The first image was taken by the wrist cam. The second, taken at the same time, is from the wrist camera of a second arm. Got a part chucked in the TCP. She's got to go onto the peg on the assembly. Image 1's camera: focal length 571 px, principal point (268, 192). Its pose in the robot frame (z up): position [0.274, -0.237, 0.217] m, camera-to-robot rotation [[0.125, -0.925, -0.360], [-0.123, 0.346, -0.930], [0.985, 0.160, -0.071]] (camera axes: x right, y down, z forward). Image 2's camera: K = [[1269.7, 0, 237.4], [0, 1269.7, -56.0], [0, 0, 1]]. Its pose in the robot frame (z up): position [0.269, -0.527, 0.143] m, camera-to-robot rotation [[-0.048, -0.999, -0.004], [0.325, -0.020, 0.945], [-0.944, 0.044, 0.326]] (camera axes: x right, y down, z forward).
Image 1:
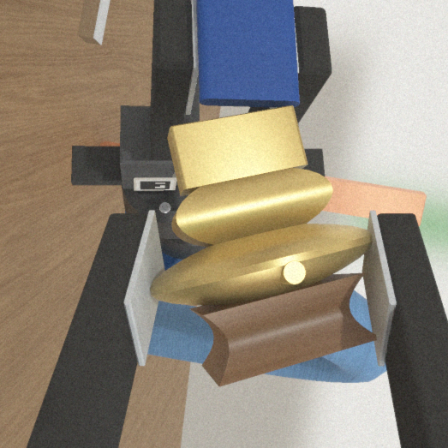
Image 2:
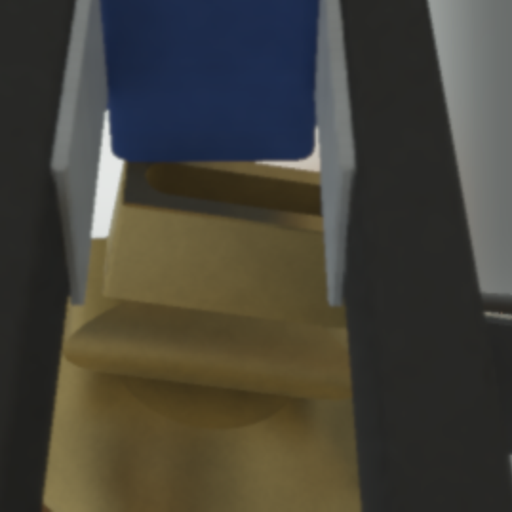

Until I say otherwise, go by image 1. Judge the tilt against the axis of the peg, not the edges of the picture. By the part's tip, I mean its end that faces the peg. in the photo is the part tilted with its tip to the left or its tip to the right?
left

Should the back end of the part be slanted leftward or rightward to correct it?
It should be slanted leftward.

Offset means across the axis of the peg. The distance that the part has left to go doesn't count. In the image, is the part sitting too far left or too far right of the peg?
Left

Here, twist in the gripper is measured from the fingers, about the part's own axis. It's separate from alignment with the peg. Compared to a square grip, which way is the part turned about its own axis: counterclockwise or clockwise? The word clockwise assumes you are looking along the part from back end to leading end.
Clockwise

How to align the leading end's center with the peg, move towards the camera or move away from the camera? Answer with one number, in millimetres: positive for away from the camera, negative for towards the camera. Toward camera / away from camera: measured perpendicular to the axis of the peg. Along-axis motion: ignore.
-3.1

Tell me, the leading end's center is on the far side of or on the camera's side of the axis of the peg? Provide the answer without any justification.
Far side

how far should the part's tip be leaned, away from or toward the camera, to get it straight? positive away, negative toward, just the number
+5°

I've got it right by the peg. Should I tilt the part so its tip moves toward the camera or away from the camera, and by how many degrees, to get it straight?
Tip away from the camera, 5°

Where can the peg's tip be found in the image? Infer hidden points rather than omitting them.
(250, 103)

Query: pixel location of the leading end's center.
(229, 121)

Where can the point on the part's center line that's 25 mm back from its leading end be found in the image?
(252, 216)

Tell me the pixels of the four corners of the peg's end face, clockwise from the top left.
(201, 98), (301, 101), (295, 108), (199, 105)

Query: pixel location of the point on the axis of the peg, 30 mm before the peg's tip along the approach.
(255, 220)

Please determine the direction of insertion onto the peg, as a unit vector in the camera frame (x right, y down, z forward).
[-0.05, -0.98, 0.19]

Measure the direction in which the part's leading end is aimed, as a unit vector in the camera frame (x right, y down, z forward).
[-0.23, -0.97, 0.10]

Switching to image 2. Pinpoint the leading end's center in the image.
(250, 190)

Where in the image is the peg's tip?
(212, 147)

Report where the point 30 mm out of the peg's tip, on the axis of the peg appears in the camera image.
(215, 307)

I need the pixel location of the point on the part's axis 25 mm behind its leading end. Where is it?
(212, 328)

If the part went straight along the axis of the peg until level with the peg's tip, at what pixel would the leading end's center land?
(251, 169)

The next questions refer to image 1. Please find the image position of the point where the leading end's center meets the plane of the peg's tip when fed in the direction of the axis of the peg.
(229, 108)

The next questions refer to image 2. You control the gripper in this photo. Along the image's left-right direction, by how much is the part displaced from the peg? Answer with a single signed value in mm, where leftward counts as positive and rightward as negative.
-4.7 mm

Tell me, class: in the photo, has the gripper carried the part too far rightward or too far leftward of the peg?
It has carried it too far rightward.
